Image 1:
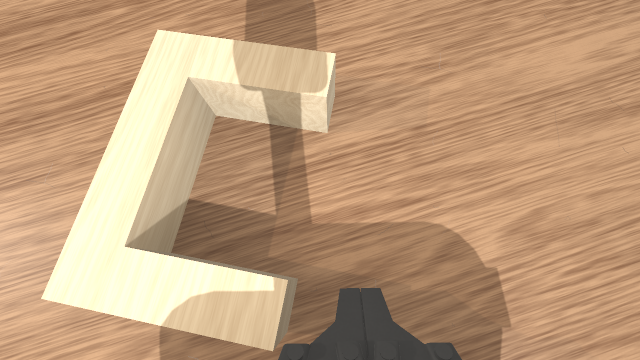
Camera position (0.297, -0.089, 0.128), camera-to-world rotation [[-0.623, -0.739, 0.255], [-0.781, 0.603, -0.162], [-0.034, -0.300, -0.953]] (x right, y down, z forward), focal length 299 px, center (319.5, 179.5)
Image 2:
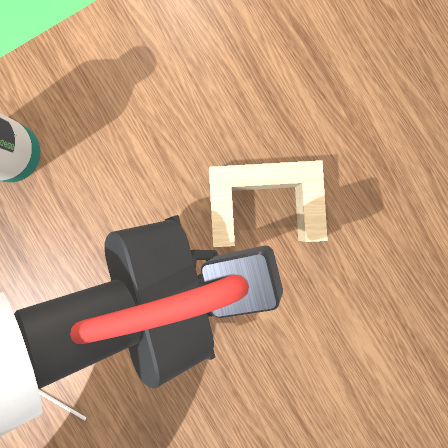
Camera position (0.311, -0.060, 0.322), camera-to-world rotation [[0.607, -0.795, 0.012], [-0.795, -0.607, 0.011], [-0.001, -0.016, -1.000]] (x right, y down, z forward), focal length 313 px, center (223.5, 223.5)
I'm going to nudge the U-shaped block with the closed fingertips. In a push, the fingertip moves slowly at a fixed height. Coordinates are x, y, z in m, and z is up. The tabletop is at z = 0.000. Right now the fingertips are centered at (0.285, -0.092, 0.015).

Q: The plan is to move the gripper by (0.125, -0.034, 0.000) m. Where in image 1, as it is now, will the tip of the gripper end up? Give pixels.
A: (241, 30)

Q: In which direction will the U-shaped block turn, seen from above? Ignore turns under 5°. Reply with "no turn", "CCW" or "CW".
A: CCW

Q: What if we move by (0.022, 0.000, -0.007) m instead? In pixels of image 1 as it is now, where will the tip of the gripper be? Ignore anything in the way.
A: (320, 248)
